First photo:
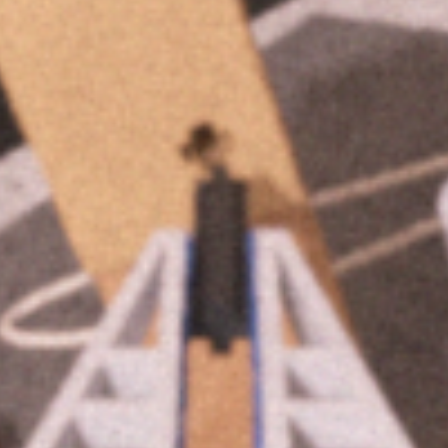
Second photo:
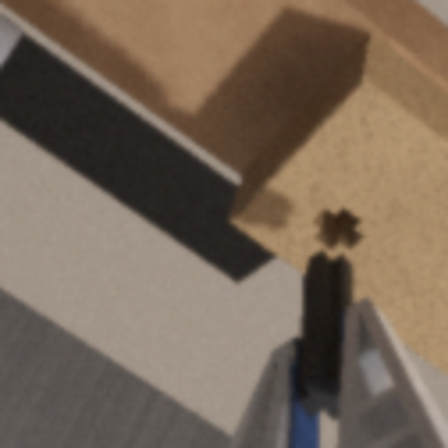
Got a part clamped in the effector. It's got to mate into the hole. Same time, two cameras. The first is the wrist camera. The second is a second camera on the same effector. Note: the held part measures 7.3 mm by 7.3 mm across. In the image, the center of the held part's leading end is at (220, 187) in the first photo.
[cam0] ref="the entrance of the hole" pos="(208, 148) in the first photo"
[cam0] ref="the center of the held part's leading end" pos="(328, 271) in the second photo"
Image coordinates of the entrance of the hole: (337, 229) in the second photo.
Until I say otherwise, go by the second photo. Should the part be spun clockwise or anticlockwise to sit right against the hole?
anticlockwise

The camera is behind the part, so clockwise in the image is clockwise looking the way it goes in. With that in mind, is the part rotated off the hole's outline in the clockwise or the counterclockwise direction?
It's rotated off in the clockwise direction.

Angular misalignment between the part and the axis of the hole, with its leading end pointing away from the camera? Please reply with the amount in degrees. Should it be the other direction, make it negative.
7

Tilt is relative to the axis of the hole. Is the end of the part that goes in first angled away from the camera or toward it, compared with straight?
away
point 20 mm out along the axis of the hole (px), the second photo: (324, 303)
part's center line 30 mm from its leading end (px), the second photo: (327, 379)
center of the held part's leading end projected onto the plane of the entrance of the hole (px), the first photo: (209, 150)
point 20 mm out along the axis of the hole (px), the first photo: (228, 212)

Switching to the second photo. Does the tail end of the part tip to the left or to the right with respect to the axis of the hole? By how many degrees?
right, 4 deg

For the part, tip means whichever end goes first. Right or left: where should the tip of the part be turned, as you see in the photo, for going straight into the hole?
right
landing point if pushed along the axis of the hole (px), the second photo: (335, 228)
